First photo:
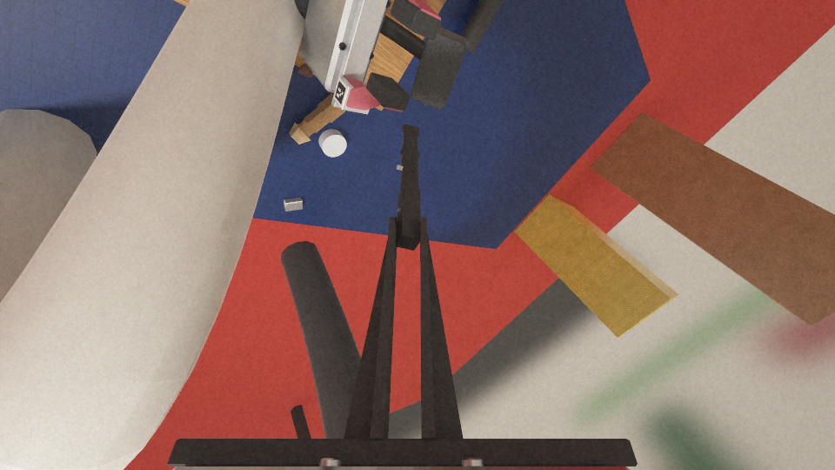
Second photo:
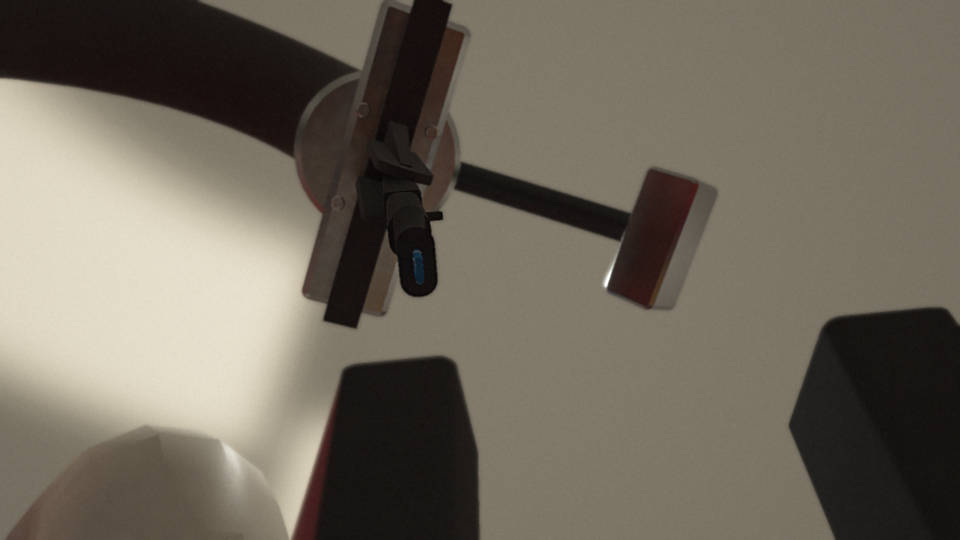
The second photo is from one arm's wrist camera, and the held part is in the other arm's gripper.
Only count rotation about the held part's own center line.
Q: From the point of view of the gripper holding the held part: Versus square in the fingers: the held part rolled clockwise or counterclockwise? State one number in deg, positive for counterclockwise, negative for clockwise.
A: -22
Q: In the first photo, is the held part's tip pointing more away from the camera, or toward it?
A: away
